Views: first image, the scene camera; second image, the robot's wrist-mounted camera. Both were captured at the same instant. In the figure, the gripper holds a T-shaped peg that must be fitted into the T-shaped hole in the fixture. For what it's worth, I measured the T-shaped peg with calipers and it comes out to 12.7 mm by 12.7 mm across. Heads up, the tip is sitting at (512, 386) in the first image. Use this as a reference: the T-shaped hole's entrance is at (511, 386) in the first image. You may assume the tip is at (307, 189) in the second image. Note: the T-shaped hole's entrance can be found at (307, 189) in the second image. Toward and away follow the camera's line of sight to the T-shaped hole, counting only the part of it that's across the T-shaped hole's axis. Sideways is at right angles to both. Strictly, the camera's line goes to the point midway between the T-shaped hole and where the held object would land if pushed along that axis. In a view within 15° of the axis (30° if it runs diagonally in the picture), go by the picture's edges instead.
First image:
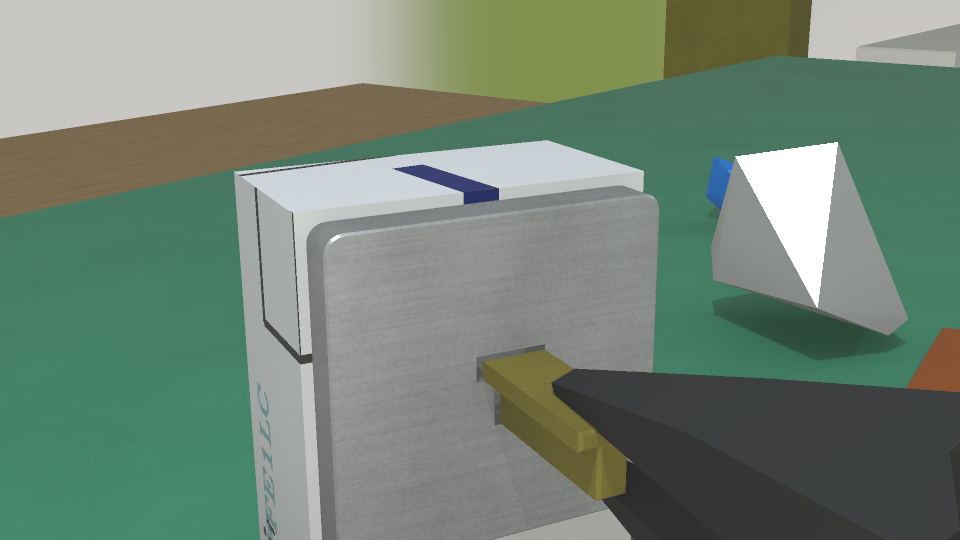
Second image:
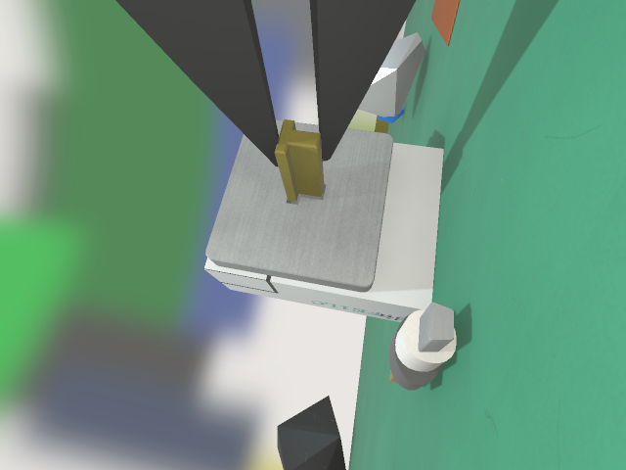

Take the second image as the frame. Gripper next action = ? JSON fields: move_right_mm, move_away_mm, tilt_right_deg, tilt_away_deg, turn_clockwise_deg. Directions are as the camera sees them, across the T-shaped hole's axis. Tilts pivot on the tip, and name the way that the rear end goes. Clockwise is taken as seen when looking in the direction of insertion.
{"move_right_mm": 0.0, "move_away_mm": -0.1, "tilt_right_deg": 0, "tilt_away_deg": 0, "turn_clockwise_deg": 0}
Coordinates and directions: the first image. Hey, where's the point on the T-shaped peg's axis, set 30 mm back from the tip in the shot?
(600, 452)
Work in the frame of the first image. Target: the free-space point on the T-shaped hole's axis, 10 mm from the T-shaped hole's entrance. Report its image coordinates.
(538, 406)
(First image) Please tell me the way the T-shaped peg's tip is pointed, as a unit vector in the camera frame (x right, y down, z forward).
[-0.44, -0.26, 0.86]
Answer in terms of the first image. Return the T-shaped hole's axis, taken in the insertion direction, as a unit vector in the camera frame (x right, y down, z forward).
[-0.44, -0.25, 0.86]
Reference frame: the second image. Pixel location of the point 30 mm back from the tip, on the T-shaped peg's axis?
(300, 144)
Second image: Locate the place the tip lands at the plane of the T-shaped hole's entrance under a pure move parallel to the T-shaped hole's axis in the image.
(307, 189)
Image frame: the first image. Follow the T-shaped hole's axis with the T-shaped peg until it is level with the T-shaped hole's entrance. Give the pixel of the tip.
(511, 386)
